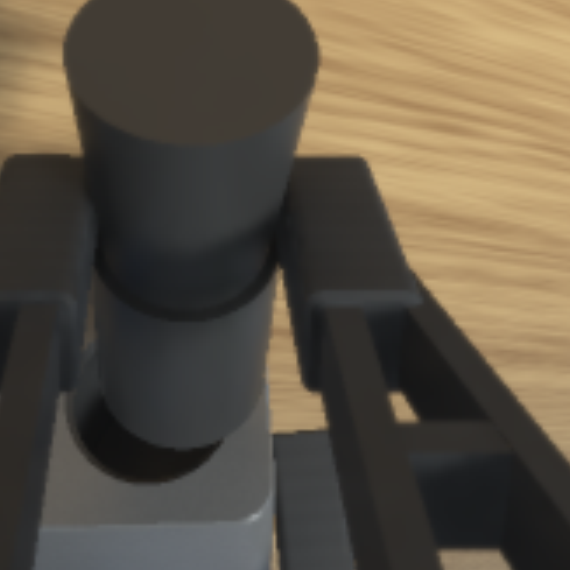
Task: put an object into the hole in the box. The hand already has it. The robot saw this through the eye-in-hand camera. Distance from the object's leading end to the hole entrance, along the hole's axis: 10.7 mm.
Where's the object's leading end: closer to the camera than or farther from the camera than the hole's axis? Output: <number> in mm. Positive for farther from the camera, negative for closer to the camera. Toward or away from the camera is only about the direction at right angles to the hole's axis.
-2.6

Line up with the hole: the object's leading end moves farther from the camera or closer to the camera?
Farther

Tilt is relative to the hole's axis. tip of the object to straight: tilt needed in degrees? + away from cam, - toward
+3°

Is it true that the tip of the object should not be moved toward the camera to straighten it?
Yes

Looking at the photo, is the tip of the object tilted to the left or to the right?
To the left.

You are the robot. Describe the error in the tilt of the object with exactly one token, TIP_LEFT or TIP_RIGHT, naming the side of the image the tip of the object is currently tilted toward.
TIP_LEFT

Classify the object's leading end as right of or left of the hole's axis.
Right

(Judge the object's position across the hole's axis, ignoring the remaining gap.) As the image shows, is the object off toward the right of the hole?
Yes

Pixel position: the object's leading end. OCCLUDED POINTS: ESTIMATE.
(181, 370)

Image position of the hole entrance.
(150, 395)

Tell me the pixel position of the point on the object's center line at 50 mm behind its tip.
(190, 72)

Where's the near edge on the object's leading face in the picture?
(193, 447)

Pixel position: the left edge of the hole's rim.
(72, 407)

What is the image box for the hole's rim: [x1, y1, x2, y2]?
[72, 322, 228, 475]

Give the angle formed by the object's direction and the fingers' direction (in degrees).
67°

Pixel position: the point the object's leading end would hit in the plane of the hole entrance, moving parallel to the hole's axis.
(185, 409)
